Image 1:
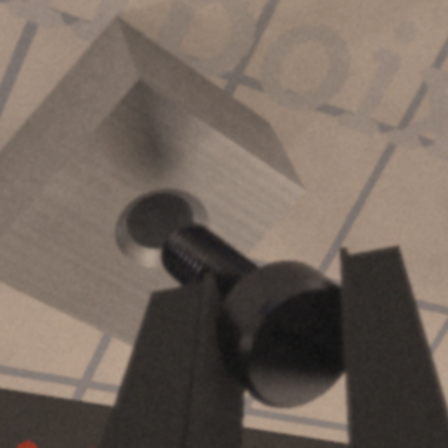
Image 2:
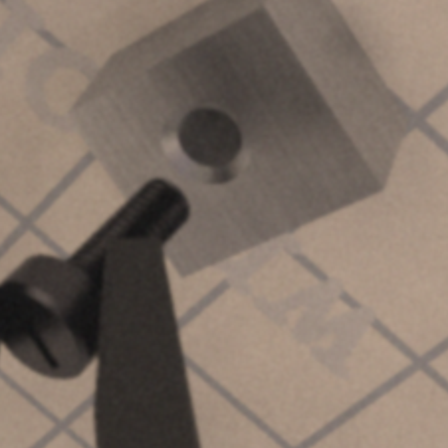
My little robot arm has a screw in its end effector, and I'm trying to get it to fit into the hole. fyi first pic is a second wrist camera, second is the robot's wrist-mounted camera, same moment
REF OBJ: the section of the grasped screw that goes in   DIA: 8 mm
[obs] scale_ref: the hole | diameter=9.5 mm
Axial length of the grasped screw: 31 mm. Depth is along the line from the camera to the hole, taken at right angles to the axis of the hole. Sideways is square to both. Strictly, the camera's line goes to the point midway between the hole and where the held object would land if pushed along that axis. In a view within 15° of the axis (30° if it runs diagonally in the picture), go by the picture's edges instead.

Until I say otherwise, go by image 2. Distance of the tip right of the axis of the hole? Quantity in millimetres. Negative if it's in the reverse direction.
-0.6
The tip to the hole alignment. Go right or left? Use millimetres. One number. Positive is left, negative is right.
-0.6
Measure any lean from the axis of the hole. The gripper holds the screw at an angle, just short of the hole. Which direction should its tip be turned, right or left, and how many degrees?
Left, 11 degrees
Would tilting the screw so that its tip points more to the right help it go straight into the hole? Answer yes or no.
no
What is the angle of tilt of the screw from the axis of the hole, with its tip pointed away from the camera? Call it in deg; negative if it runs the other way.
-14
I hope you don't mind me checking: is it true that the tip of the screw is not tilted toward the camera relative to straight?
No
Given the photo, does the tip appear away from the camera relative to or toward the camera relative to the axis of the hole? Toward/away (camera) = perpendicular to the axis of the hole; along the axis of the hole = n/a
Away
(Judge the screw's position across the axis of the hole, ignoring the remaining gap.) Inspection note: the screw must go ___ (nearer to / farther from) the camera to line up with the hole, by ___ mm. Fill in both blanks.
Nearer to, 3.9 mm
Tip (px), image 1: [187, 250]
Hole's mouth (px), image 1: [162, 228]
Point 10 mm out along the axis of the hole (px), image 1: [175, 269]
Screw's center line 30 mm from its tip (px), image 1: [301, 344]
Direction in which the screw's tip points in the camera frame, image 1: [-0.56, -0.28, 0.78]
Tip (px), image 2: [167, 200]
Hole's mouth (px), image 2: [206, 143]
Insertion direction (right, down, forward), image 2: [0.36, -0.52, 0.78]
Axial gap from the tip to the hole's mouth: 11.3 mm
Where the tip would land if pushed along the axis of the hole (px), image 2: [190, 162]
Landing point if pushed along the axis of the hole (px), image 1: [172, 205]
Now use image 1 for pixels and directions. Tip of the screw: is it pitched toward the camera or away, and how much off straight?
Away, 8°
